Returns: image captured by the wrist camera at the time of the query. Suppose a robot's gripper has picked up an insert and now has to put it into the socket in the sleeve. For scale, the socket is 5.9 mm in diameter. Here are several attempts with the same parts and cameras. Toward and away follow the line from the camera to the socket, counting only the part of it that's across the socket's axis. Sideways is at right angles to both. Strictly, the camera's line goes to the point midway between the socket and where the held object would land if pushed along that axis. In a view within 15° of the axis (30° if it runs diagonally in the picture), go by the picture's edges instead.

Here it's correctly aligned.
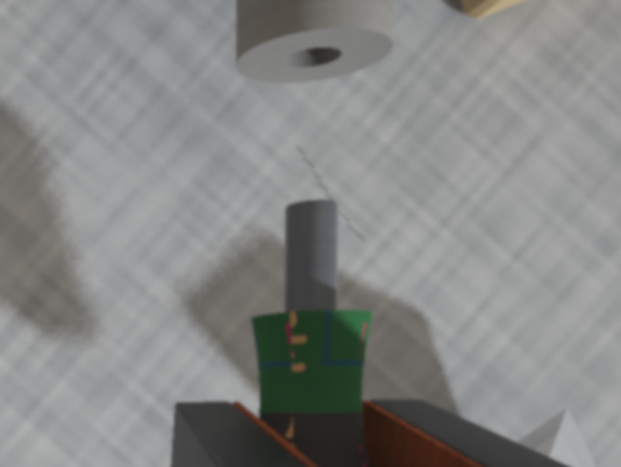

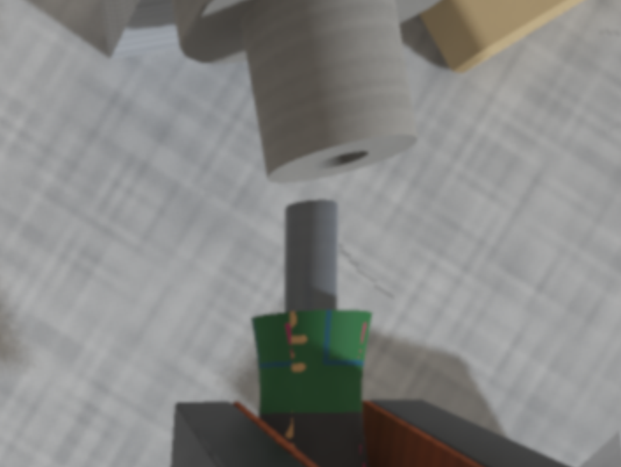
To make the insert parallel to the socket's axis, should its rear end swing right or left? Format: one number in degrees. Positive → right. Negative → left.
9

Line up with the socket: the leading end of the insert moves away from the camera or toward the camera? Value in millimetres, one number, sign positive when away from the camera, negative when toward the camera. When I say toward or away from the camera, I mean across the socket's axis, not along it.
5.6
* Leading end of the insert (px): (311, 205)
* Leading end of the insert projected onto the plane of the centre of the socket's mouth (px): (303, 159)

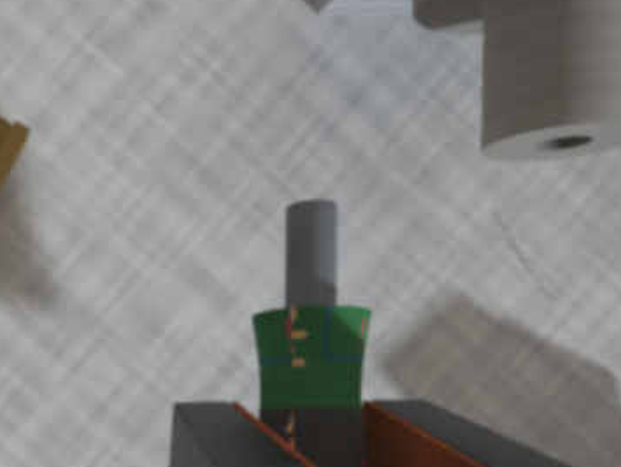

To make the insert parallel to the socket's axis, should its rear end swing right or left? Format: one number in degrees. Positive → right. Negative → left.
0

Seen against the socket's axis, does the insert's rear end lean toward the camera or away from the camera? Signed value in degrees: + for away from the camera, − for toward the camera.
-3

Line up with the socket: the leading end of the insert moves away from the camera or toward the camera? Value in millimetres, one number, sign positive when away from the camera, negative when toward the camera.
14.1
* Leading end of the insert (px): (311, 205)
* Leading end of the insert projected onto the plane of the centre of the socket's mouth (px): (311, 142)

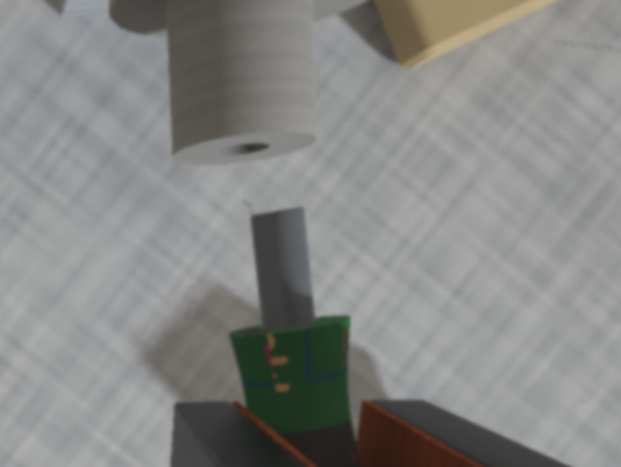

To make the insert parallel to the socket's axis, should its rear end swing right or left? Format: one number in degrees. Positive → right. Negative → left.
-4

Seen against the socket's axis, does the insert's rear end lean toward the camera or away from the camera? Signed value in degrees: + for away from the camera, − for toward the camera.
7

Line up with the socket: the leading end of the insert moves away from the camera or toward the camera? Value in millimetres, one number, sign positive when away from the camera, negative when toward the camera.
10.5
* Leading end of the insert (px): (276, 210)
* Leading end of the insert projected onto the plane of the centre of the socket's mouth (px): (274, 125)

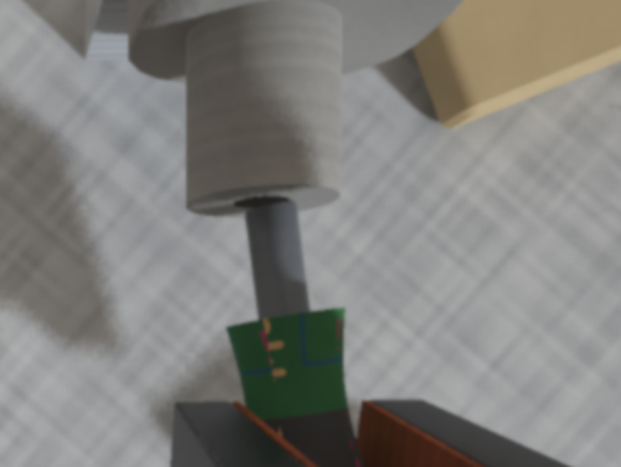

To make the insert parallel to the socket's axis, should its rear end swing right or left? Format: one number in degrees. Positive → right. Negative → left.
-7

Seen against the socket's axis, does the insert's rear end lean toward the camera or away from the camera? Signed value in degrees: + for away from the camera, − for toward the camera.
3

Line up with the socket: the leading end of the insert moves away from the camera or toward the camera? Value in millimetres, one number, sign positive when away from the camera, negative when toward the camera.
-1.1
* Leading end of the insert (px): (270, 208)
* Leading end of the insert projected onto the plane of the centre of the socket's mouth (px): (270, 203)

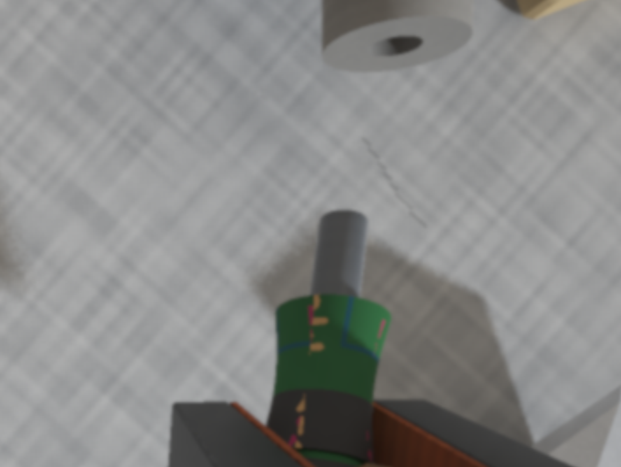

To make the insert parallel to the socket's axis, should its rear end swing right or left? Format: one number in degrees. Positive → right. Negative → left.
5

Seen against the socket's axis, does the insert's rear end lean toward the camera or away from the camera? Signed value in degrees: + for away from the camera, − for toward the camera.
-16
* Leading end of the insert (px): (343, 220)
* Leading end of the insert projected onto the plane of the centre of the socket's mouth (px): (344, 47)

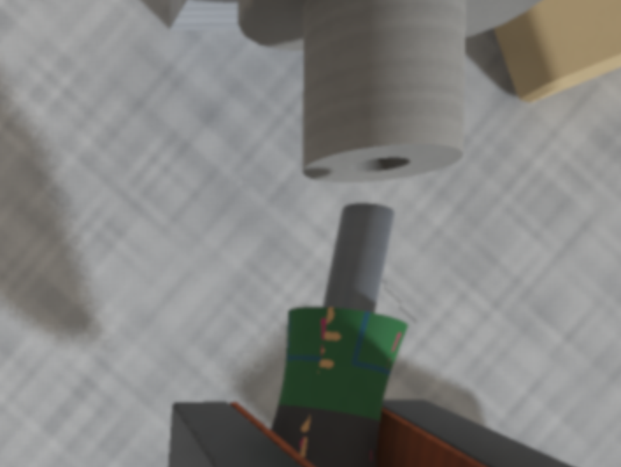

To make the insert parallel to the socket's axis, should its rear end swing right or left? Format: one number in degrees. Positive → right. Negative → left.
10

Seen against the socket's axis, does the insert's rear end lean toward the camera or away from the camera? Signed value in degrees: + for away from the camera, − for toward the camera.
-5
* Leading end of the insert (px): (368, 209)
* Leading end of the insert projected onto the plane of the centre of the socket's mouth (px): (369, 165)
